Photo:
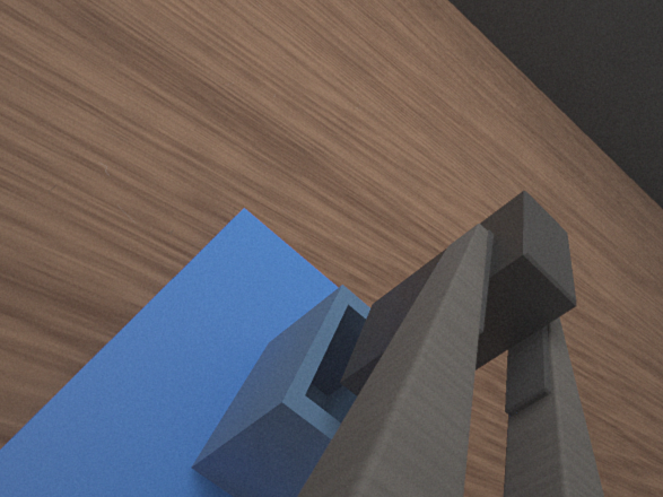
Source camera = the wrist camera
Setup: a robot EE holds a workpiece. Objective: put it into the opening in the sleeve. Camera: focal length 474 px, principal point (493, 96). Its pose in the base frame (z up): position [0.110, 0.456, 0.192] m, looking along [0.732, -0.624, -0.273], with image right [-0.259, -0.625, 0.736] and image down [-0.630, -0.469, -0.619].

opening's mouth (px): (357, 368)
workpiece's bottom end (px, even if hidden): (379, 360)
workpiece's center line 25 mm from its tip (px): (431, 324)
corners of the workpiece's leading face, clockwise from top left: (371, 308), (411, 341), (388, 420), (341, 383)
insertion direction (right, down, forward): [-0.74, 0.62, 0.27]
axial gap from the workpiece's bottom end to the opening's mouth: 9.4 mm
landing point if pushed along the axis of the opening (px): (361, 372)
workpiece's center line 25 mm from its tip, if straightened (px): (431, 324)
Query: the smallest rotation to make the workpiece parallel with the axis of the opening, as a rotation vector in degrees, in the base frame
[0, 0, 0]
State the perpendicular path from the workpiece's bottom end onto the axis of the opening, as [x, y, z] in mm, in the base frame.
[1.4, 1.5, 0.0]
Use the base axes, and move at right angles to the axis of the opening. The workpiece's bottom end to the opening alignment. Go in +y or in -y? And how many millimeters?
+y, 1.5 mm
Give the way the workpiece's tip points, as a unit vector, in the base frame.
[0.00, 0.00, -1.00]
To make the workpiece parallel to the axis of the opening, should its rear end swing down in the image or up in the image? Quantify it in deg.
0°
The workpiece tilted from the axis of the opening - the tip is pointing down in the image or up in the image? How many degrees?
0°
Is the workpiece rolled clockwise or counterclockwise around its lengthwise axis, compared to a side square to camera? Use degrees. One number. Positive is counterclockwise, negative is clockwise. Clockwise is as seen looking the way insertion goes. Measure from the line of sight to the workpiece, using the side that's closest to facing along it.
31
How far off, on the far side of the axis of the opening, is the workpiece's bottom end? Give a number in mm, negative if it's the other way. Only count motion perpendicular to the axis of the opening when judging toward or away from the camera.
0.5
